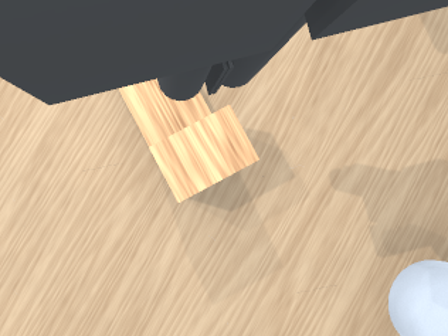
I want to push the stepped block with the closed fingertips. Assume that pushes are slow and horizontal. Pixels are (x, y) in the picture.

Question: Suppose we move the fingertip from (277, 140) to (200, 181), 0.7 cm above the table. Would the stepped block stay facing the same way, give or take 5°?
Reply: No
